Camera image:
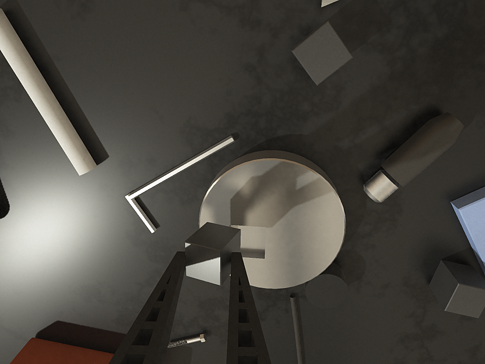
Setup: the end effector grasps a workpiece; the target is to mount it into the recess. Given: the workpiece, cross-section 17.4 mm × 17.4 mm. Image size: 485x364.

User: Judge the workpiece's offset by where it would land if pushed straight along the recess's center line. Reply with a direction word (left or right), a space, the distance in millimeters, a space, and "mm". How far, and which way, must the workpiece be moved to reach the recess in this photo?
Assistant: right 11 mm

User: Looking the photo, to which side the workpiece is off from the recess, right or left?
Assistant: Left

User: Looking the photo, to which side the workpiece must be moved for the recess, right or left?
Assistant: Right

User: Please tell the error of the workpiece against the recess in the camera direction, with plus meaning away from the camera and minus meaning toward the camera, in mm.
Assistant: -6 mm

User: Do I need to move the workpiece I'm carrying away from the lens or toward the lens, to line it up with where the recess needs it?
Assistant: I need to move it away from the lens.

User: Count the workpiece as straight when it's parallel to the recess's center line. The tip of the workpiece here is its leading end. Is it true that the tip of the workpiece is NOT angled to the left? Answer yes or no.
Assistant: yes
